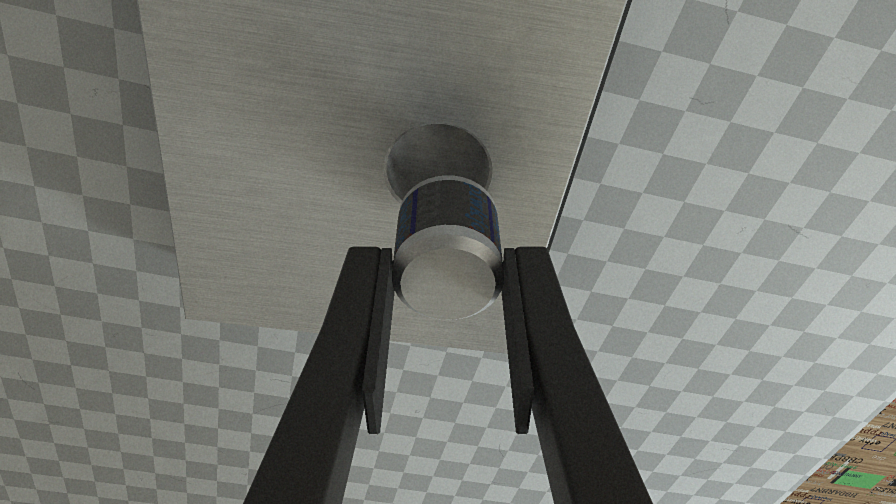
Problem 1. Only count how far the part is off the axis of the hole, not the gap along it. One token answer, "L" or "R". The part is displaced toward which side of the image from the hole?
R
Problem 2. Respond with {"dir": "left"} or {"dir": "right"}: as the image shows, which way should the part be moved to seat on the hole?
{"dir": "left"}
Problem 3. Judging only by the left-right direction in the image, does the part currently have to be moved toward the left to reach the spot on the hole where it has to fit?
Yes
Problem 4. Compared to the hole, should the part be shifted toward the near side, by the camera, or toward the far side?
Toward the near side, 8 mm.
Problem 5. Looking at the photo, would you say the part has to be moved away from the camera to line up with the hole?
No
